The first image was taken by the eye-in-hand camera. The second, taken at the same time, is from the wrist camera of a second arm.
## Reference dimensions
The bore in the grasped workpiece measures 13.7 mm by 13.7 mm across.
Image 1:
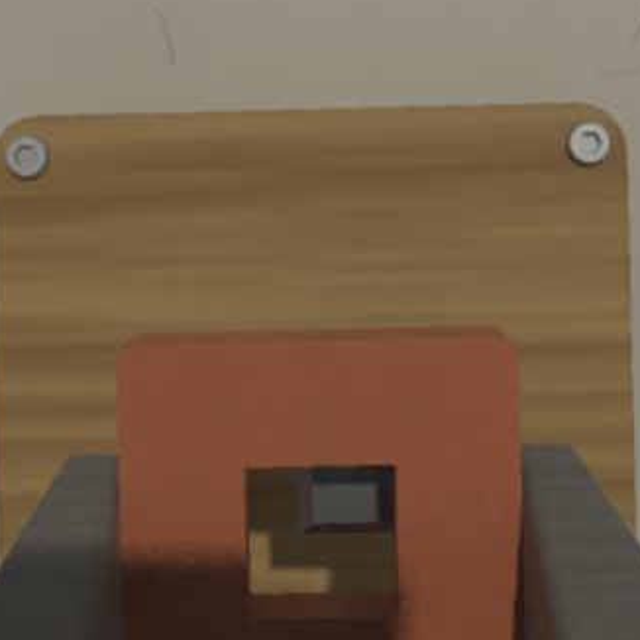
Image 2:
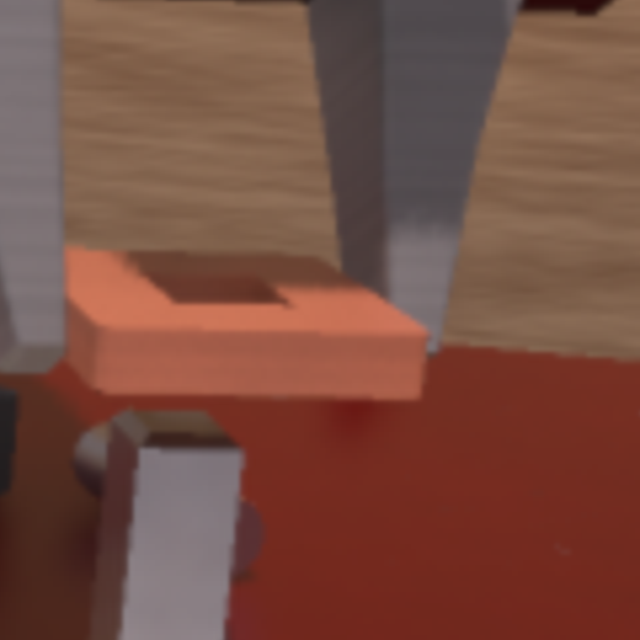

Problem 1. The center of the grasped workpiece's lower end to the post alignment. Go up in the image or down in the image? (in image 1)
up
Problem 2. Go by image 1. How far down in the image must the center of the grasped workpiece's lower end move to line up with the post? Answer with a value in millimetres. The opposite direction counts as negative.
-2.1
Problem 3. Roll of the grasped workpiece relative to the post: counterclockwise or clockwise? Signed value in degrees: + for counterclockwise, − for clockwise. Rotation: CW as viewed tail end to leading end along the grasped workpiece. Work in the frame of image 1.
0
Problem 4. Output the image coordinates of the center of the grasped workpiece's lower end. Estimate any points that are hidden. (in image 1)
x=321, y=520
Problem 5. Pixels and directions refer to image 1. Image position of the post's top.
x=356, y=478
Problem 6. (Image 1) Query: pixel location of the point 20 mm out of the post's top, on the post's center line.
x=363, y=534
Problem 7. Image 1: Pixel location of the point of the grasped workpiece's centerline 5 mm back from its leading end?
x=321, y=535
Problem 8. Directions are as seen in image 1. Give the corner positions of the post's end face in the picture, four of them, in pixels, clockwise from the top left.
x=310, y=434, x=399, y=432, x=401, y=521, x=313, y=523
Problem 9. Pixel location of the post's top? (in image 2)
x=177, y=421
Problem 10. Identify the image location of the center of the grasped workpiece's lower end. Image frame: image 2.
x=209, y=351
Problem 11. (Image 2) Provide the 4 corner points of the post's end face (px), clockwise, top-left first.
x=127, y=409, x=203, y=410, x=227, y=433, x=149, y=432
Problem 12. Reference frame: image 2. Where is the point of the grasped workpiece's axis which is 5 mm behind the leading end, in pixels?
x=213, y=308
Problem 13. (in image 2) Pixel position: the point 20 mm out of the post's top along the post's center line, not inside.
x=194, y=246
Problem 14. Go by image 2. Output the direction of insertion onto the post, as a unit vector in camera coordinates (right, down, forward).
[-0.06, 0.97, 0.23]
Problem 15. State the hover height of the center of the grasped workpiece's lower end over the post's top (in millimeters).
7.5
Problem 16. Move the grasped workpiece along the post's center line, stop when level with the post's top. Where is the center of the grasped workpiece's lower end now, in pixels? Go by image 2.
x=202, y=416
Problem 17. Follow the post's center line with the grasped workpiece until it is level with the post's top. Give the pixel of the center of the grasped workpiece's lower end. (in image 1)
x=320, y=499
